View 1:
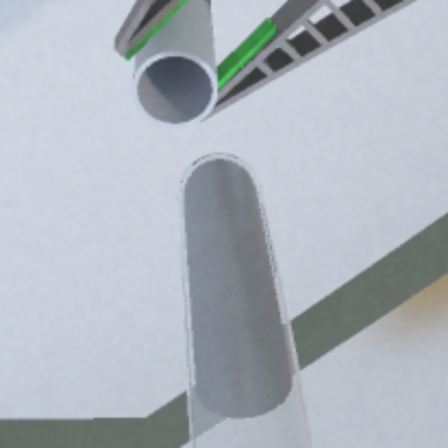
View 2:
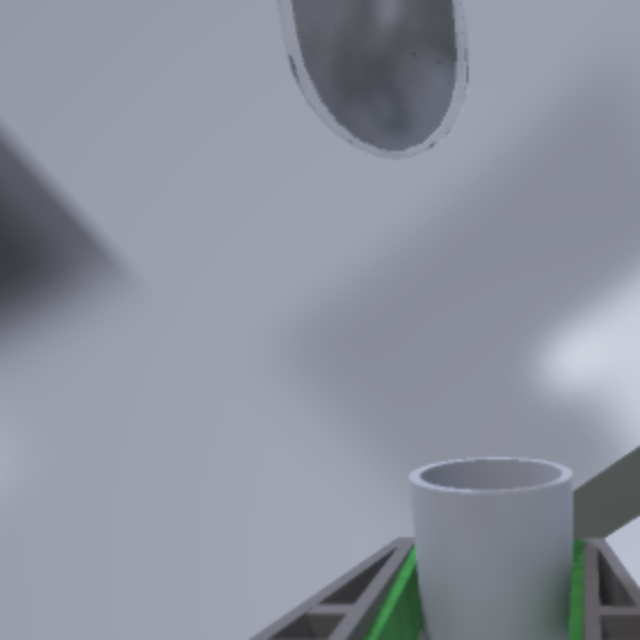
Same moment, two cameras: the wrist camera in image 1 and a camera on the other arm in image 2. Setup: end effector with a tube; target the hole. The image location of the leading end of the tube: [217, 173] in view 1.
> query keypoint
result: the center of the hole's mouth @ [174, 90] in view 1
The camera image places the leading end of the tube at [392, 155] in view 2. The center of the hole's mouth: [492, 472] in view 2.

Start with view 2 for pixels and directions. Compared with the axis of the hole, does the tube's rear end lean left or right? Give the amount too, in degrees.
left, 2°
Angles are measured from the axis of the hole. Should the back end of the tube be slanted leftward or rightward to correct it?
It should be slanted rightward.
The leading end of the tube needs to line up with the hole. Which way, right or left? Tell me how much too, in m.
right, 0.0099 m
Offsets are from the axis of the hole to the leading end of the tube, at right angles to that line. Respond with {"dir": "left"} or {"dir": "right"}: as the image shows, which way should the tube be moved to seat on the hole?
{"dir": "right"}
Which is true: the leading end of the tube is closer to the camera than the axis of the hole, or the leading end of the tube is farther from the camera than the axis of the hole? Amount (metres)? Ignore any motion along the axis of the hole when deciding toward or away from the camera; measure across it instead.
closer, 0.0032 m
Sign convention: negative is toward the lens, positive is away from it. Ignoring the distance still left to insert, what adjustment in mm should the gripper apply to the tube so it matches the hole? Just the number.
3.2
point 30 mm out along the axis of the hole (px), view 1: [174, 145]
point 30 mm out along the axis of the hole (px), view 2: [481, 243]
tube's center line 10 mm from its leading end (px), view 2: [380, 49]
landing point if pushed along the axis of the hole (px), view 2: [420, 480]
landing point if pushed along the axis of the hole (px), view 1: [212, 99]
